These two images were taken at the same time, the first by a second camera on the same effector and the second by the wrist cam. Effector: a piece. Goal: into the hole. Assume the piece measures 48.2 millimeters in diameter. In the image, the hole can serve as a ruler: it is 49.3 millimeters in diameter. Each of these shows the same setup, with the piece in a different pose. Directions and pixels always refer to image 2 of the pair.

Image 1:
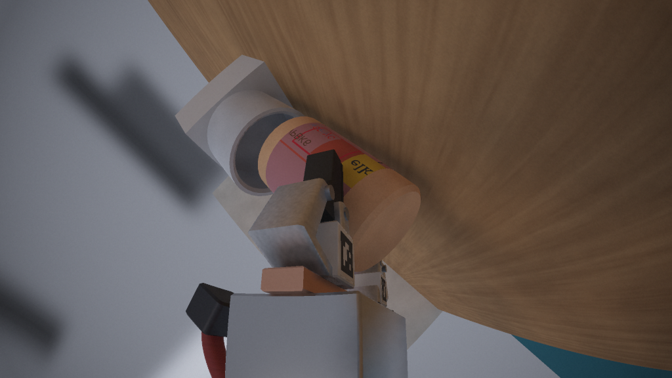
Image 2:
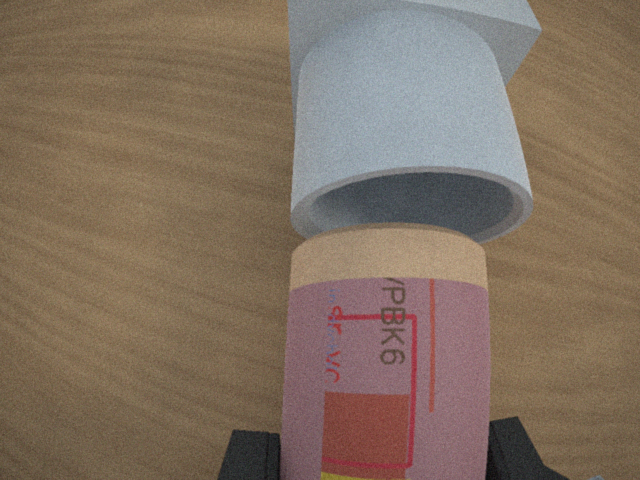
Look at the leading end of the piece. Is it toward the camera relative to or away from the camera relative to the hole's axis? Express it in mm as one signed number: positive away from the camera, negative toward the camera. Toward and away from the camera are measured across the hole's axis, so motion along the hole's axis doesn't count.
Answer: 6.6
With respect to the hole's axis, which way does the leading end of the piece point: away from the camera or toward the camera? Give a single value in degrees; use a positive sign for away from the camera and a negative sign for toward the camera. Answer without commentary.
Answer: 2
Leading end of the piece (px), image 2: (388, 254)
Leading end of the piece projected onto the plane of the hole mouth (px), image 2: (387, 234)
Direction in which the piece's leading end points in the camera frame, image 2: [0.04, -0.95, 0.32]

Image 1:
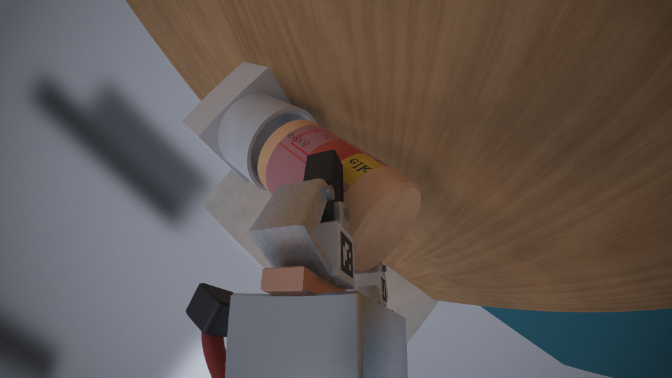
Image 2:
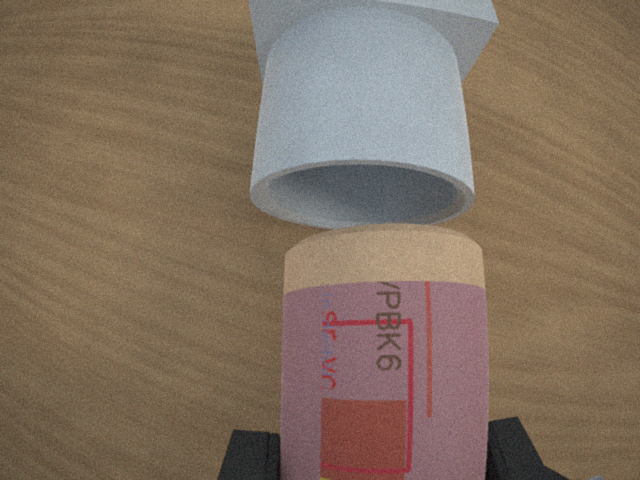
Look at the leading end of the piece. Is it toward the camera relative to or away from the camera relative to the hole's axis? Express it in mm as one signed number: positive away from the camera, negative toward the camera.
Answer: -1.6
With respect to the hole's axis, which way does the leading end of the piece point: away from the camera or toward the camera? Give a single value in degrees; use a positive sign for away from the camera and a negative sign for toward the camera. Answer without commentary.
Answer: 5
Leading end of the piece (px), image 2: (383, 253)
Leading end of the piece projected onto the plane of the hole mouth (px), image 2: (383, 204)
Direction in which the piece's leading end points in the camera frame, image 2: [0.01, -0.96, 0.29]

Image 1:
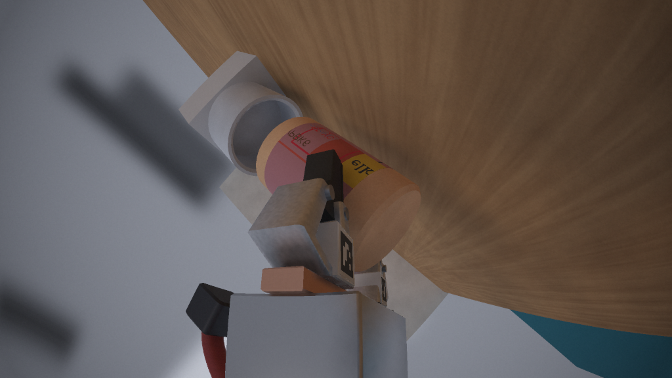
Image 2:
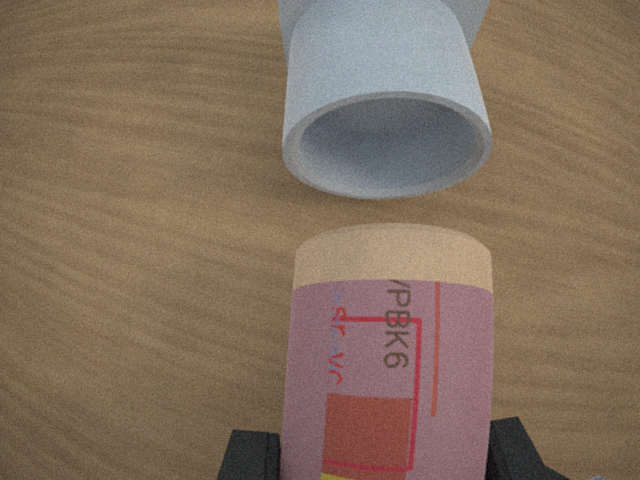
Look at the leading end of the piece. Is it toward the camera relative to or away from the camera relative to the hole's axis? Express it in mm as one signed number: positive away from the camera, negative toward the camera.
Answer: 0.1
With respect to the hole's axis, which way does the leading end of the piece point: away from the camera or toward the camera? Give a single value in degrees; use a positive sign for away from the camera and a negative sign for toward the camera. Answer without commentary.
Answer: 1
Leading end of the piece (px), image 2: (393, 253)
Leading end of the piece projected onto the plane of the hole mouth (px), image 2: (387, 158)
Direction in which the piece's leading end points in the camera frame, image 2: [0.07, -0.95, 0.29]
